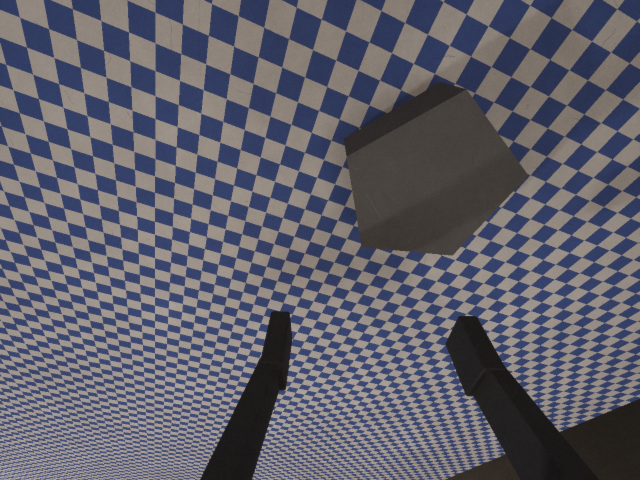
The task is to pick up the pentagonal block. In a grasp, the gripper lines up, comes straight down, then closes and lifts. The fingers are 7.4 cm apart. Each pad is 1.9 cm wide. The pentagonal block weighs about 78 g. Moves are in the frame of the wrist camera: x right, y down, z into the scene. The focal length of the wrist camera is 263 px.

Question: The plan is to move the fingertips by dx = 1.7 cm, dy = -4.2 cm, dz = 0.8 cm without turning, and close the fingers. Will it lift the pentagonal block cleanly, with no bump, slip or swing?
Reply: Yes

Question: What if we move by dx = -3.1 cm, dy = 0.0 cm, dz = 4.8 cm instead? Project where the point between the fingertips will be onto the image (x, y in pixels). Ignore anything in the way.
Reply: [308, 303]

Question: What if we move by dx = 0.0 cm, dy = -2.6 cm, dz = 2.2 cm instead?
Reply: [363, 268]

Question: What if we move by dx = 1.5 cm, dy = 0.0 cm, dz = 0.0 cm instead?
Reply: [403, 328]
